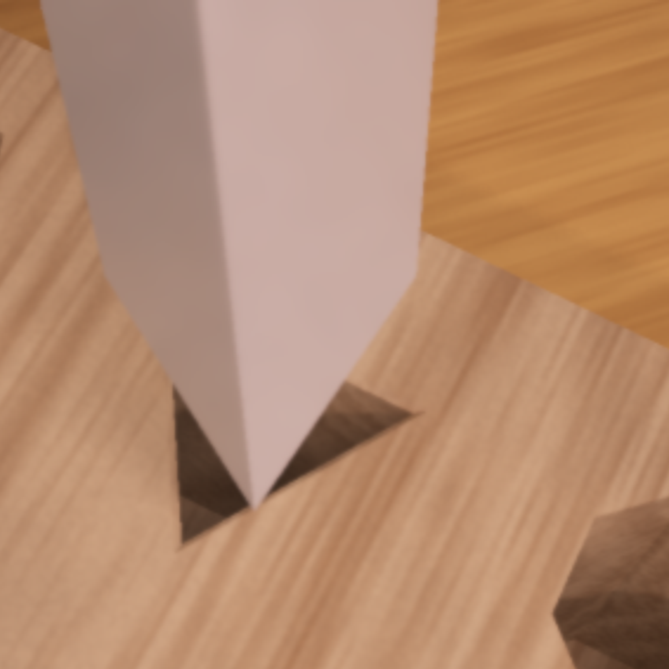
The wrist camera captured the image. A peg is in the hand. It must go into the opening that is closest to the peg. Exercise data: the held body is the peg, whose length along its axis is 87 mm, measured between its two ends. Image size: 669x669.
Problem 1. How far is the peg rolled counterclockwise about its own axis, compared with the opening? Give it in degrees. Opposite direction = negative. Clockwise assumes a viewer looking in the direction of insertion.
25
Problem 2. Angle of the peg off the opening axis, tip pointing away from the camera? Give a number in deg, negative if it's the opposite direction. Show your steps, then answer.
Tip at (259,356)
30 mm back along its center line: (235,87)
If it were straight, that would be at (294,110)
The difference has a component of 15.3 px away from the camera
At about 11.73 px/mm, that's 15.3 / 11.73 = 1.3 mm
Its back end leans asin(1.3 / 30) = 2° that way, so its tip points toward the camera
Final answer: -2
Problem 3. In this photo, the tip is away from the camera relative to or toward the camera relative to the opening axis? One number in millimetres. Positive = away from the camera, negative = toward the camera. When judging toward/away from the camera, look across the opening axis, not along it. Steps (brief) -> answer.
Tip at (259,356), opening at (256,411)
Gap along the axis ≈ 17.0 mm
Pushed straight in, it lands at (245,450)
Its miss has a component of 40.8 px toward the camera
Scale that way ≈ 8.75 px/mm
Offset = 40.8 / 8.75 = 4.7 mm
Final answer: -4.7
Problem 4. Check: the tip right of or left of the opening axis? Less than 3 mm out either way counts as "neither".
neither
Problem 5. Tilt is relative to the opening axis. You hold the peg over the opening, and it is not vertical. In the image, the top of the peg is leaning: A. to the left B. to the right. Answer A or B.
A
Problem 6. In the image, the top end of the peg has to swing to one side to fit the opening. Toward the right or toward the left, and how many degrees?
Toward the right, 8°
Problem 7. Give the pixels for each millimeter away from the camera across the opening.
8.7
